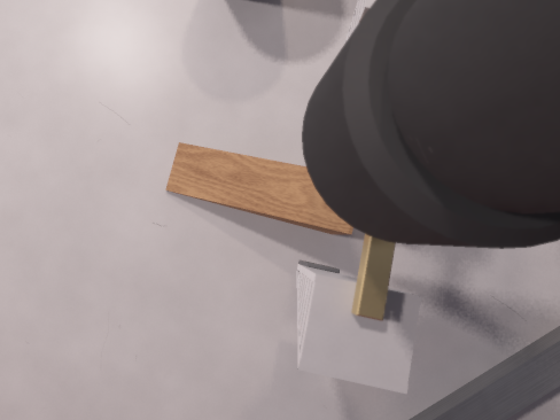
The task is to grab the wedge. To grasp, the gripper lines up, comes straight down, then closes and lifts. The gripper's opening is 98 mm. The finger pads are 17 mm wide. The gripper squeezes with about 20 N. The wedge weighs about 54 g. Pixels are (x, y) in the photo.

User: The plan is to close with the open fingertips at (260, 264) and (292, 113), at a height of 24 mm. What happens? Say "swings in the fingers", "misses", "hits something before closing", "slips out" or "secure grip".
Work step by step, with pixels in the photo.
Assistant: Way in: clear.
The fingers overlap it by 6 mm from their tips.
Width at the pads: 34 mm
Once gripped, the pads press on it head-on.
Weight: about 54 g
Center of mass: (281, 192), 4 mm horizontally from the middle of where it's gripped
The pads can hold that.
Answer: secure grip
